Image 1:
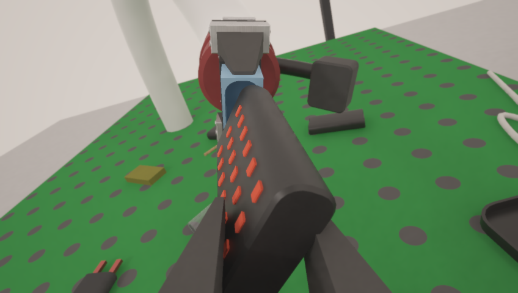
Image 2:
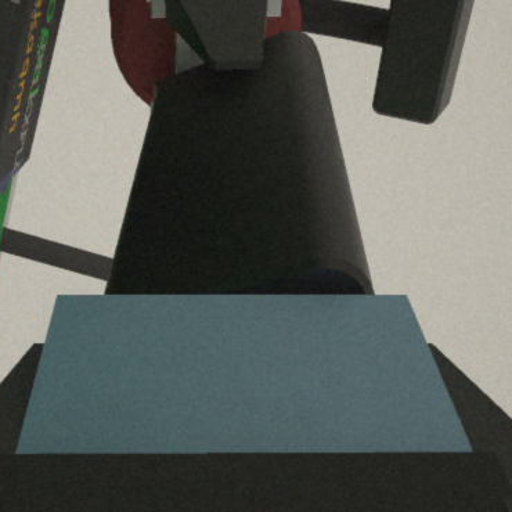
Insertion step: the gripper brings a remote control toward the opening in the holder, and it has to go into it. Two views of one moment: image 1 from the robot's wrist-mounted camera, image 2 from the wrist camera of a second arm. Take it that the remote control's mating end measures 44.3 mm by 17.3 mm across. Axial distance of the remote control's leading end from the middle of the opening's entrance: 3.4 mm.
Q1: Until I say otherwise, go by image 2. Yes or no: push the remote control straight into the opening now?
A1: No. Swing the remote control's rear end 4 deg to the left and 2 deg away from the viewer, pivoting on its tip. Roll it 25 deg anticlockwise, as seen from its rear end. Then guide it straight in.
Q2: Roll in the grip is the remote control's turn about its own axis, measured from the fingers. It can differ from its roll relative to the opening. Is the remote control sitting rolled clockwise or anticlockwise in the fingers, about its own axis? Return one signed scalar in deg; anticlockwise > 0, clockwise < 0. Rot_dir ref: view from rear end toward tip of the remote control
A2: -24
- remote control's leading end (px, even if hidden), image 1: (243, 124)
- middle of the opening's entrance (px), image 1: (242, 121)
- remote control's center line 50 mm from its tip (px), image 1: (255, 176)
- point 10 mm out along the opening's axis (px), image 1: (243, 130)
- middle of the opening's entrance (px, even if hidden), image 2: (229, 348)
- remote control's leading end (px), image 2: (228, 331)
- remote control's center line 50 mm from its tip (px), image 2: (234, 156)
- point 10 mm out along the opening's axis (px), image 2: (226, 302)
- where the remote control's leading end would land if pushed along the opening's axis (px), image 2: (230, 348)
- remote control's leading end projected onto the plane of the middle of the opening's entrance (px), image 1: (242, 121)
